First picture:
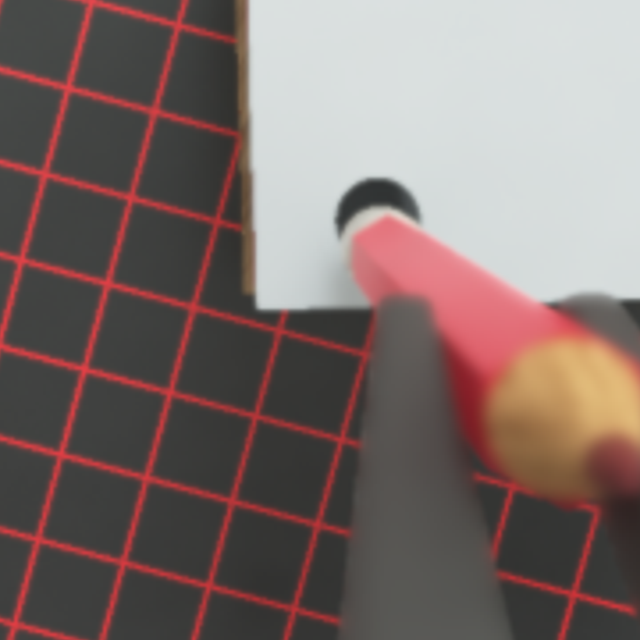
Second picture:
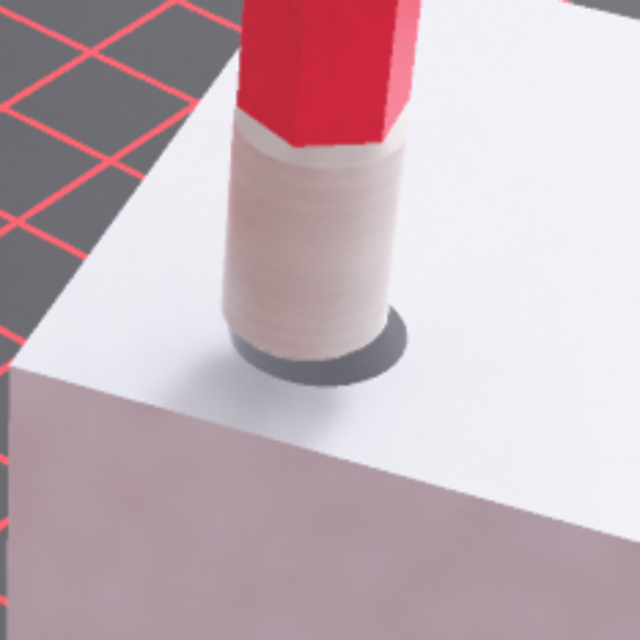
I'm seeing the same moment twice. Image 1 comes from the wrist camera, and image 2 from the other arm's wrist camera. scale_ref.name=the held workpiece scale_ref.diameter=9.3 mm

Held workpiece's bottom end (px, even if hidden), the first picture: (379, 246)
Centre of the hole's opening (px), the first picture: (377, 220)
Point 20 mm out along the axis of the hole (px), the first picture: (391, 230)
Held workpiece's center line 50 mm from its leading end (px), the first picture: (420, 284)
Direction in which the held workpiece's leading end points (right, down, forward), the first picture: [0.00, -0.04, 1.00]
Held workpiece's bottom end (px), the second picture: (302, 321)
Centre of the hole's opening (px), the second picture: (318, 331)
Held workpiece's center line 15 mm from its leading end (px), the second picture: (324, 89)
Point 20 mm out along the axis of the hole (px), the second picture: (348, 23)
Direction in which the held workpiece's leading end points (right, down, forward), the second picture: [-0.05, 0.71, 0.70]
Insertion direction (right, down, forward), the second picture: [-0.05, 0.71, 0.70]
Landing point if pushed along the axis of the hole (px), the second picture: (299, 359)
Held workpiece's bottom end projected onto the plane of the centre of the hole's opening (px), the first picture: (377, 245)
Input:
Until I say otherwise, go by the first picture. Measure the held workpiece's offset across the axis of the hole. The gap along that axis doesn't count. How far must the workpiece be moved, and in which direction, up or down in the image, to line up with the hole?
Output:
3.0 mm up
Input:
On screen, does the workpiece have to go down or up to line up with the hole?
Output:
Up
